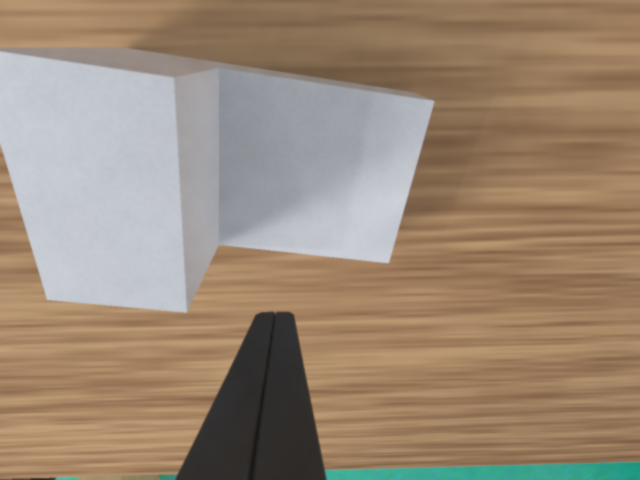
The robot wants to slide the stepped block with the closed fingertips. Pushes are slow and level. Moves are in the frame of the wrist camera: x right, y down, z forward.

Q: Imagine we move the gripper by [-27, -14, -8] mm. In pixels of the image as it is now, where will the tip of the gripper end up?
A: [158, 267]

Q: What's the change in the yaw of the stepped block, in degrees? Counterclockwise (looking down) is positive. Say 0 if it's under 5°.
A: -14
